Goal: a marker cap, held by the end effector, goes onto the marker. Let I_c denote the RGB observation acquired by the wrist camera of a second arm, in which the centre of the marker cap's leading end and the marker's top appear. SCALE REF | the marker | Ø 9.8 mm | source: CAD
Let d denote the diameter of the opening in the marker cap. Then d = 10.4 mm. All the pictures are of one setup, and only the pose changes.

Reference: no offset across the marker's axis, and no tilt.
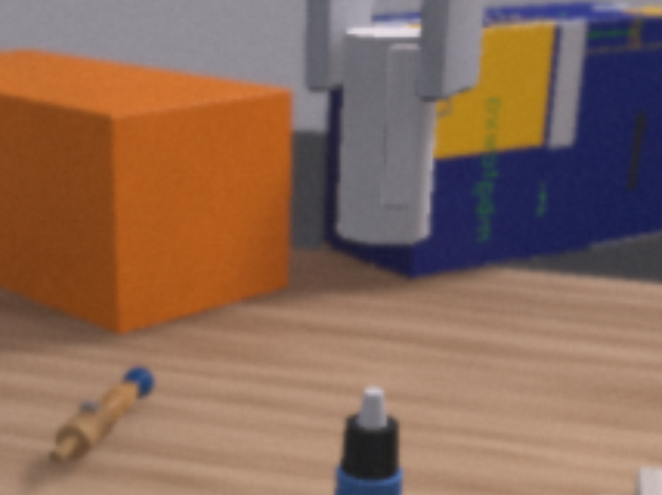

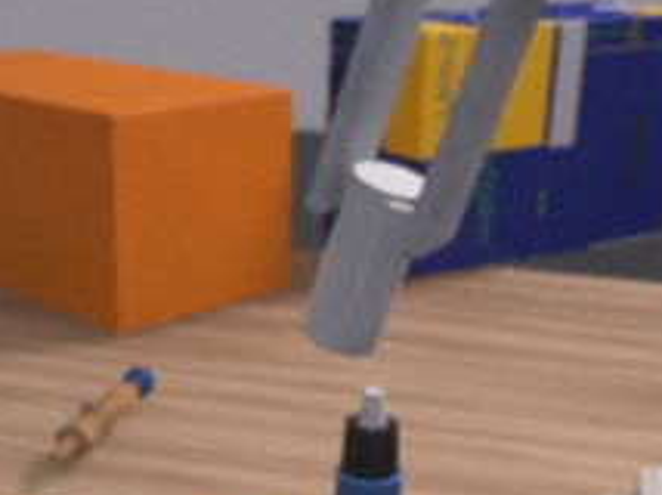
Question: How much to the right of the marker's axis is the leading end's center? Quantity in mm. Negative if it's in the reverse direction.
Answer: -6.3
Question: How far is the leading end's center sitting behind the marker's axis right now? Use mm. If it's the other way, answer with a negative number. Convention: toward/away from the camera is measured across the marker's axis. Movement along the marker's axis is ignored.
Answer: 16.5
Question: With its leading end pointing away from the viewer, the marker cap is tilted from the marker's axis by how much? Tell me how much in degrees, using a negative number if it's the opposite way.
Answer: 7.0

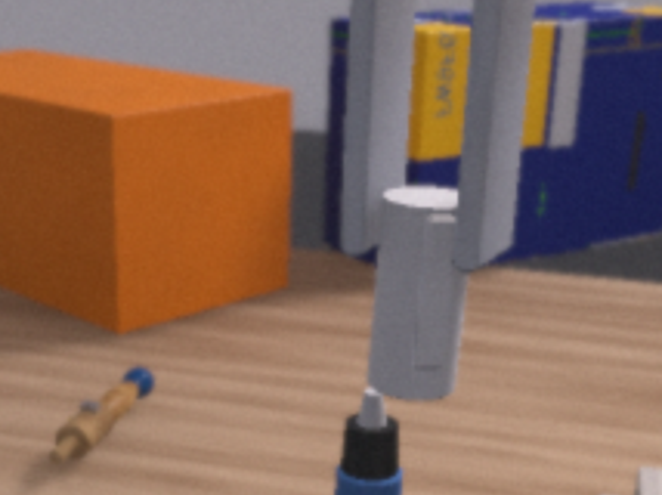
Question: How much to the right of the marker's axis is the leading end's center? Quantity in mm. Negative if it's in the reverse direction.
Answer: 5.7
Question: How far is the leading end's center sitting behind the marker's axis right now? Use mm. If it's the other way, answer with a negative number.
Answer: -5.2
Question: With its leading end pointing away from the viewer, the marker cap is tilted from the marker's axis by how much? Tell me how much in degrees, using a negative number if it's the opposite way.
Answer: -0.6

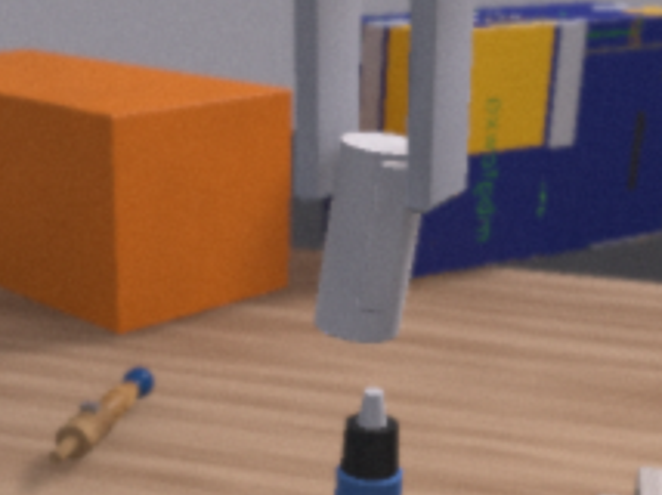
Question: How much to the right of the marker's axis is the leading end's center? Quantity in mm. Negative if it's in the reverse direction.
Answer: -3.4
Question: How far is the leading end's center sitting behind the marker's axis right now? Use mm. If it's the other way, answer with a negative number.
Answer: 1.6
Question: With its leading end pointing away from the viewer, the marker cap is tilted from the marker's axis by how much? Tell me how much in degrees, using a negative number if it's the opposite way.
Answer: 1.0

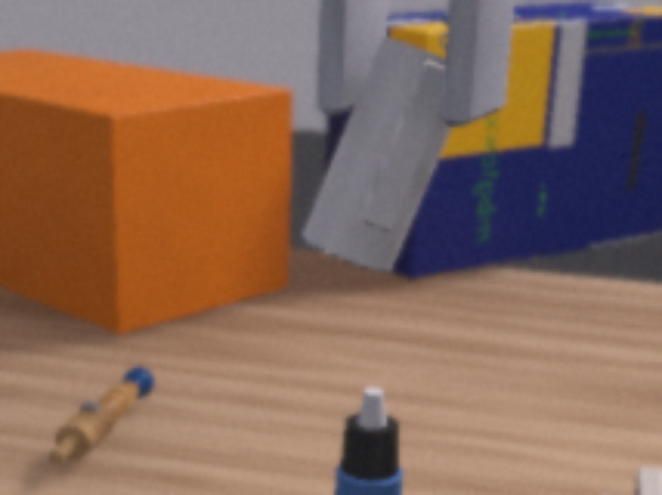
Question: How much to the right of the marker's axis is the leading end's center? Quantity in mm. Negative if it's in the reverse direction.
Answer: -5.3
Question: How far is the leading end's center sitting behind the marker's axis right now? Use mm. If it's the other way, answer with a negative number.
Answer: -12.6
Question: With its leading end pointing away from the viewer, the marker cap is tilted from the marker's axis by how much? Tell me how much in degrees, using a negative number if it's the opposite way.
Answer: -8.4

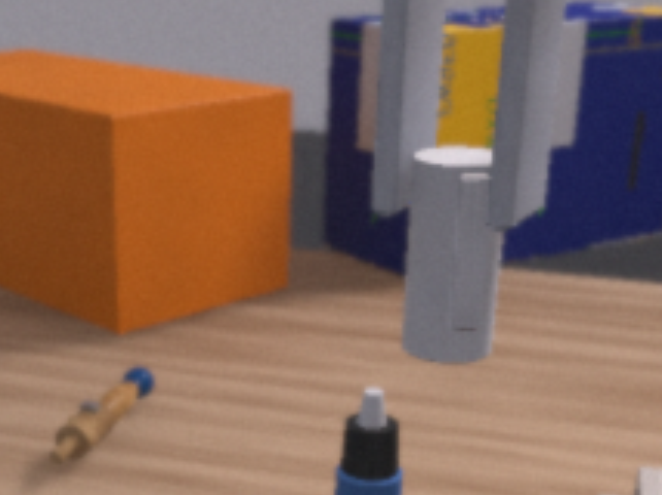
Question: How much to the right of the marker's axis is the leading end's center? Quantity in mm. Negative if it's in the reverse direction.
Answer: 10.9
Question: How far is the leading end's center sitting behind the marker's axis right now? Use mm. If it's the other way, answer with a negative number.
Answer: -3.8
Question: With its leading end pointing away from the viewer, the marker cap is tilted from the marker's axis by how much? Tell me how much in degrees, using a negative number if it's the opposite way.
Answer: 0.0

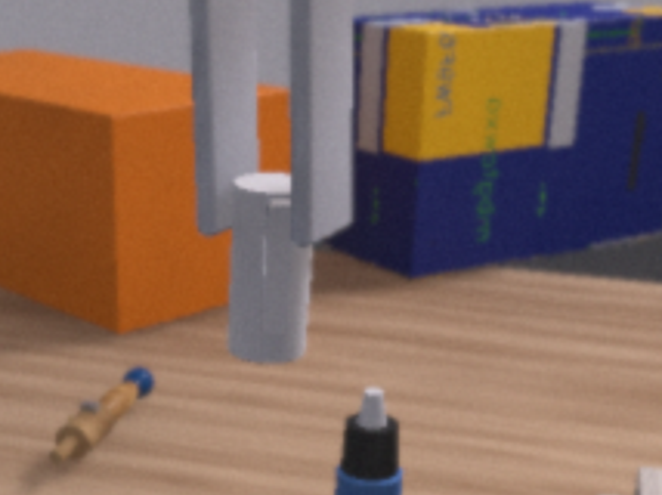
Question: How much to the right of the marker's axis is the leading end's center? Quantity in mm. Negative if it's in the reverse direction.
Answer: -18.4
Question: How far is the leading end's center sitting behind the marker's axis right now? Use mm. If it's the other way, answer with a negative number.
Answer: 17.1
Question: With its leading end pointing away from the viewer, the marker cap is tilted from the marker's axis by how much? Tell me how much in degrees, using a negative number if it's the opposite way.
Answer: 1.0

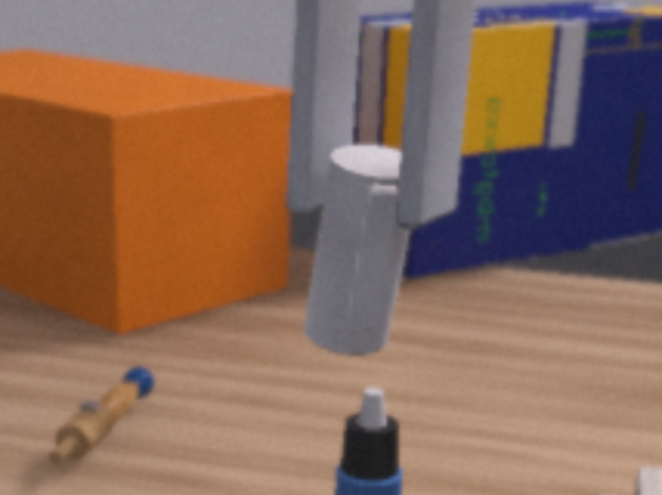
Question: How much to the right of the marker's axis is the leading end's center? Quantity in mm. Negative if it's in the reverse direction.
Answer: -5.0
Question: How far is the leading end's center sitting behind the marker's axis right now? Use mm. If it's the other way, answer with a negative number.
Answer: 3.5
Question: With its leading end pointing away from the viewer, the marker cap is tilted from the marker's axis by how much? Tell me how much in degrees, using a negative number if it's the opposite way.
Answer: 7.9
